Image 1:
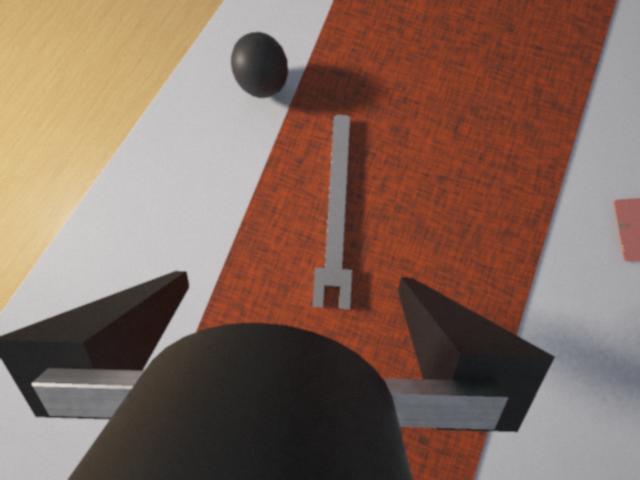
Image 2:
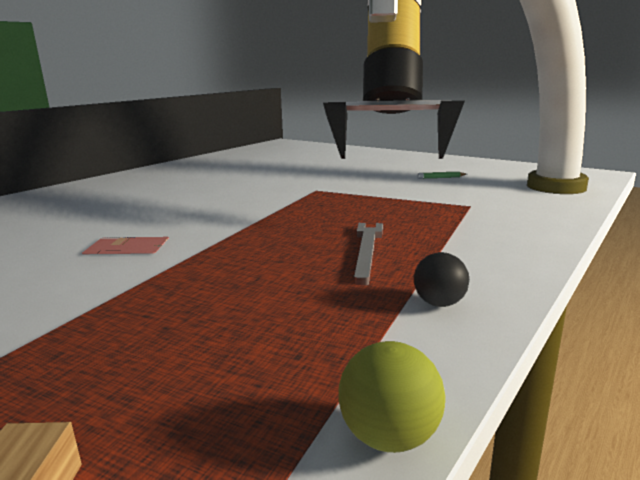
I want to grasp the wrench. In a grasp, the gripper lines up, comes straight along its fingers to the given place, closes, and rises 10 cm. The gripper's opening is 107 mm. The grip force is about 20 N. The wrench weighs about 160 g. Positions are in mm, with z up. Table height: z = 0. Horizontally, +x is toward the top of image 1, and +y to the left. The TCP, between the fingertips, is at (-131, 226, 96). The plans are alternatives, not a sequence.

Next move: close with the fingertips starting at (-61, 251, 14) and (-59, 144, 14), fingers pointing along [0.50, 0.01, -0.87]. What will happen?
The fingers miss it, and close on air.

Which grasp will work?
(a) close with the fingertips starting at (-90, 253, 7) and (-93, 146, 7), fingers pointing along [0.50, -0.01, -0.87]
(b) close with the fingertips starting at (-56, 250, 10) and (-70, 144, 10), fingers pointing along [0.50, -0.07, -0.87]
(a)

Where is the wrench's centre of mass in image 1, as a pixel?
(336, 217)

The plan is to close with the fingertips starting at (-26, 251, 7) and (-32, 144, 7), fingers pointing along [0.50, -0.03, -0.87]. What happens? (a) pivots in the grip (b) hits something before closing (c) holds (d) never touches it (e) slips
c

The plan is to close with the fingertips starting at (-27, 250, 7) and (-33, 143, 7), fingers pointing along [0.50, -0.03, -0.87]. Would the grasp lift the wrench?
Yes.

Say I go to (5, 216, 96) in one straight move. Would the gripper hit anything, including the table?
No.

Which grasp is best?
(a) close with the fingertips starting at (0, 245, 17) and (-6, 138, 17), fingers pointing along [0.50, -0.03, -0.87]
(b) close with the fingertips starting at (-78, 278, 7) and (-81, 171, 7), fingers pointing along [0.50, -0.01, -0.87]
(b)

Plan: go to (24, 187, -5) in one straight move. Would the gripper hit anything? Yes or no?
Yes

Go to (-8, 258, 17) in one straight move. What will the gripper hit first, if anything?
Nothing
